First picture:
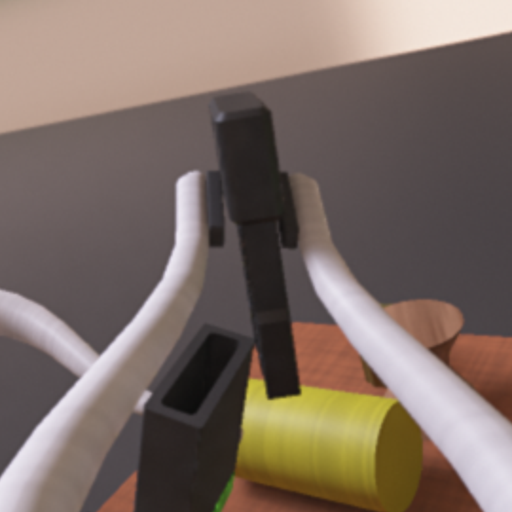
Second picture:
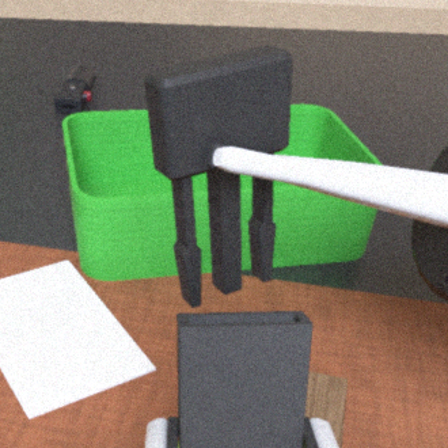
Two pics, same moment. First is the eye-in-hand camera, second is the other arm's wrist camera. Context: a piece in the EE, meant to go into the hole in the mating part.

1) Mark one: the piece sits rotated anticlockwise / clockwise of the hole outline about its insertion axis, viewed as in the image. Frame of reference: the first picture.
anticlockwise
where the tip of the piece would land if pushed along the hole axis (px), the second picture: [226, 303]
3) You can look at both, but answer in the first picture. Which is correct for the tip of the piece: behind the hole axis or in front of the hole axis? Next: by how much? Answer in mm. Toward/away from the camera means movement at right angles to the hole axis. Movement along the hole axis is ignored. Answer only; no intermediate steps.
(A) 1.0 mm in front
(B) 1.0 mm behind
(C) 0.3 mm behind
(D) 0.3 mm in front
A
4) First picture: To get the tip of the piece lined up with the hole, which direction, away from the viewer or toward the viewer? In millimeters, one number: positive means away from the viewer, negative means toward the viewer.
+1.0
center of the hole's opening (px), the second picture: [243, 318]
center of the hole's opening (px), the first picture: [203, 370]
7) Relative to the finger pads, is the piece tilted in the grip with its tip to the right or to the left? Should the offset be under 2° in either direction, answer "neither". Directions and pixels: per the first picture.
right
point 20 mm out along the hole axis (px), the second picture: [246, 220]
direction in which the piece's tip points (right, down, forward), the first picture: [0.16, 0.97, 0.16]
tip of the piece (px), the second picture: [227, 288]
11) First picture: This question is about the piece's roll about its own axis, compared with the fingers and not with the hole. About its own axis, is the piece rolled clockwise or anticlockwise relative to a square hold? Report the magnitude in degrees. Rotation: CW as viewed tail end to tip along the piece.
0.2° clockwise
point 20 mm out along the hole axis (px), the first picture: [215, 269]
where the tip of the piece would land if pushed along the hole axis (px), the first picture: [274, 386]
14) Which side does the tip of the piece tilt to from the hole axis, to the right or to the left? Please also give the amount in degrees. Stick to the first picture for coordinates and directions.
16.2° right
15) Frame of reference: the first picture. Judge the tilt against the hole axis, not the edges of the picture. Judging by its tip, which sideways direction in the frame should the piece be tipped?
Left
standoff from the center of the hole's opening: 3.5 mm
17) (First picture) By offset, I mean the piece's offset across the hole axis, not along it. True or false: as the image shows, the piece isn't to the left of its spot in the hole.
True
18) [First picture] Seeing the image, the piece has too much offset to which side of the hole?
The right
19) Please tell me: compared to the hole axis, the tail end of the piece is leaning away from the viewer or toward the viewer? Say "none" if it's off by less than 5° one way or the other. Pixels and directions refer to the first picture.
away
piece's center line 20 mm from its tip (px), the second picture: [224, 204]
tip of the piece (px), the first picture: [276, 369]
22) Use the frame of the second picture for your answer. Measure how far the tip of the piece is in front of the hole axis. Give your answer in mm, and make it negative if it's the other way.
-11.8
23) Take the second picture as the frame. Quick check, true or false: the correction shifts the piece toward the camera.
True
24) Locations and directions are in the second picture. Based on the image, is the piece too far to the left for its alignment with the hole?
Yes
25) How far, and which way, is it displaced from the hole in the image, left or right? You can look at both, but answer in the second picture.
3.7 mm left
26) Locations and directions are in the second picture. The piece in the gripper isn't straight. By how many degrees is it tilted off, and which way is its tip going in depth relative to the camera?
18.7°, tip away from the camera
